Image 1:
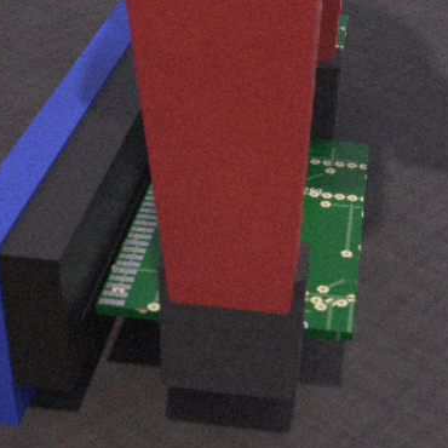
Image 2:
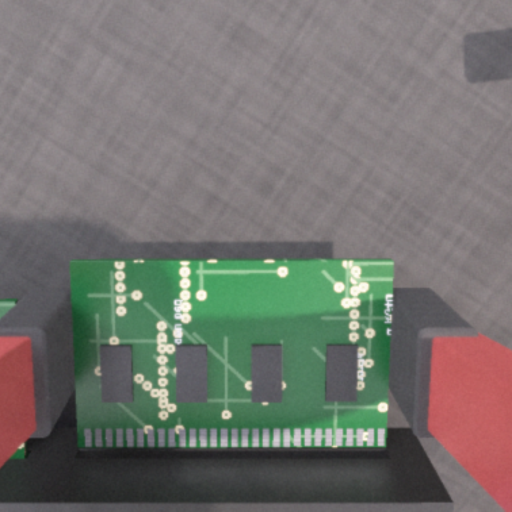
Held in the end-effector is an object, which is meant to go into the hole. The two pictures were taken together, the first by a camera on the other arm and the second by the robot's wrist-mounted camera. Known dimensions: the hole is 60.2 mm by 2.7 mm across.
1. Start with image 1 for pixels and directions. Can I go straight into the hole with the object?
Yes. It's lined up and straight, so push it straight in.
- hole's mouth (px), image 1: (130, 206)
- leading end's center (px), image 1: (141, 206)
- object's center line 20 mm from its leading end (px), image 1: (259, 218)
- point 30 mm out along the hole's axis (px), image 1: (307, 225)
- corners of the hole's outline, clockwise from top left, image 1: (167, 121), (167, 134), (82, 319), (81, 303)
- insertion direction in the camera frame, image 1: [-0.99, -0.11, 0.06]
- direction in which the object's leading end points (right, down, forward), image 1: [-0.99, -0.11, 0.06]
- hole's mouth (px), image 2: (232, 453)
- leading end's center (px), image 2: (232, 445)
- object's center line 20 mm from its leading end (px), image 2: (231, 347)
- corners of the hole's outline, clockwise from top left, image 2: (79, 449), (385, 449), (389, 457), (75, 458)
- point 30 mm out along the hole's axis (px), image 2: (232, 305)
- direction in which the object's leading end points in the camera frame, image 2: [0.00, 0.99, 0.15]
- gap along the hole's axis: 2 mm
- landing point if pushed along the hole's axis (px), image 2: (232, 454)
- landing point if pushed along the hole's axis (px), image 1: (130, 205)
